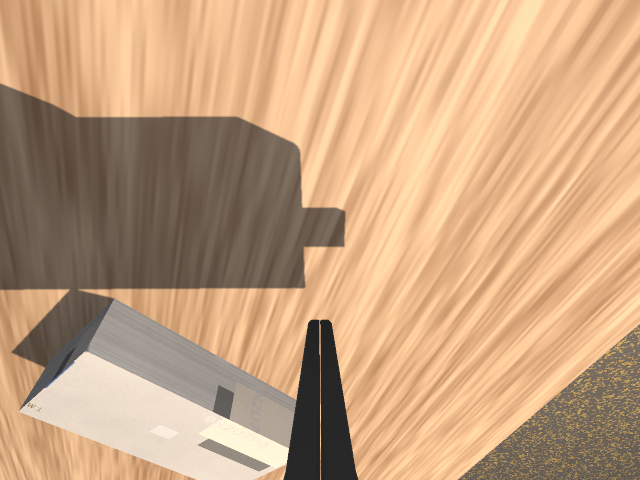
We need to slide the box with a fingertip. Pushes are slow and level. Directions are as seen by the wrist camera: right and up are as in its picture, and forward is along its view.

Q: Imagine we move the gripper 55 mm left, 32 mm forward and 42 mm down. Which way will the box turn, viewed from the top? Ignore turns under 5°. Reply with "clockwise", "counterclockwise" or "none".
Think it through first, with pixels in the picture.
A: The push goes from [319, 324] to [178, 415].
In the picture, it goes mostly left.
The center of mass is at [179, 408]. Projected to the push's height, it's at [176, 417].
The push's line passes through the center of mass.
Pushing left, through the center of mass, slides it with almost no turn.
Answer: none
